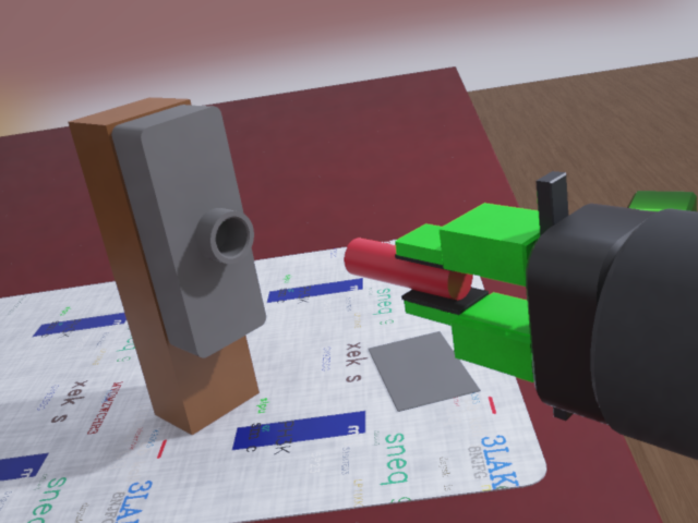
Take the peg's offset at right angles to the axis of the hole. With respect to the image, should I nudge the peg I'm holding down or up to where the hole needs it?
down

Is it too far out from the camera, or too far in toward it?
Too far out from the camera, 3.1 mm.

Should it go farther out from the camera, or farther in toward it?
Farther in toward the camera, 3.1 mm.
